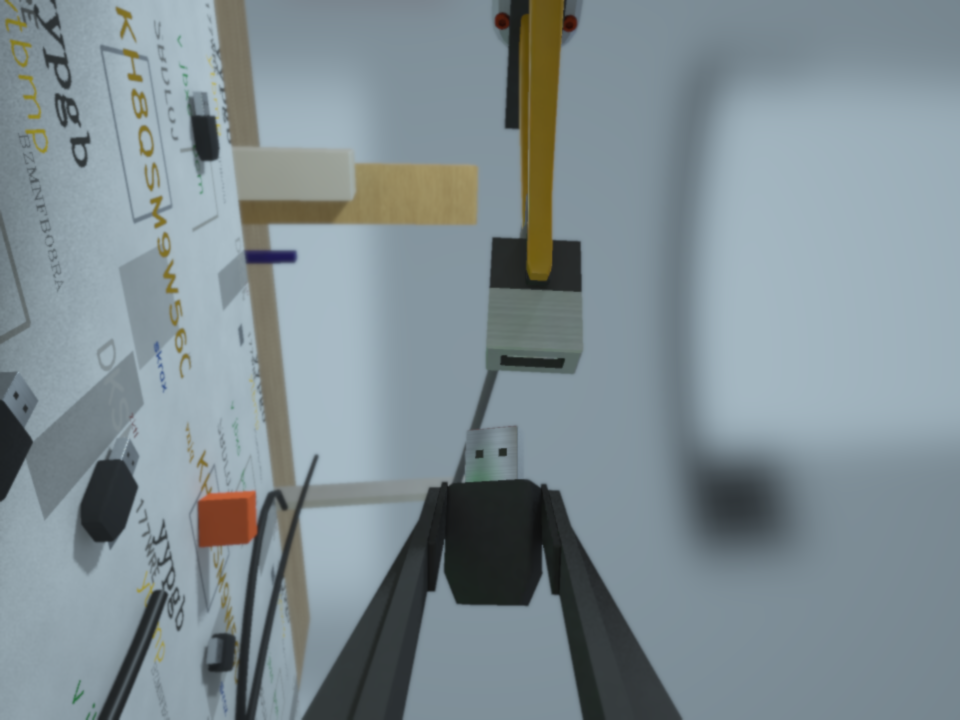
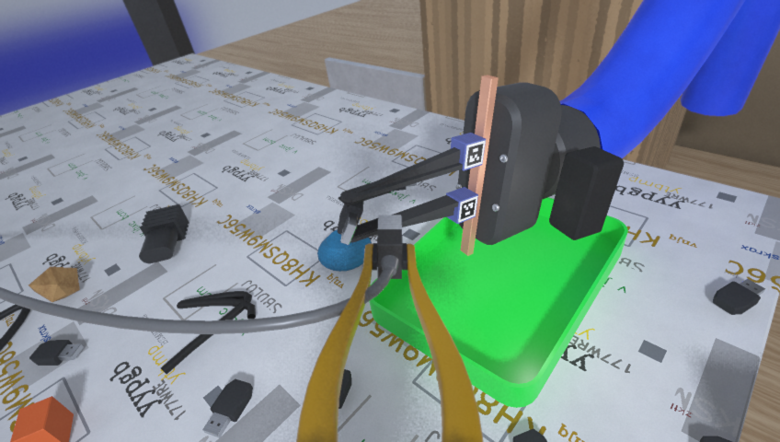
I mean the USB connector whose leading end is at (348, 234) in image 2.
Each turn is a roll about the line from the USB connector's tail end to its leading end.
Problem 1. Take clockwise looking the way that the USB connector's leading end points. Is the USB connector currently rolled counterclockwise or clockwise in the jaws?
Counterclockwise
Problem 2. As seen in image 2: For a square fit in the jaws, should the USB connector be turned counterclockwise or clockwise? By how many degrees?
21° counterclockwise
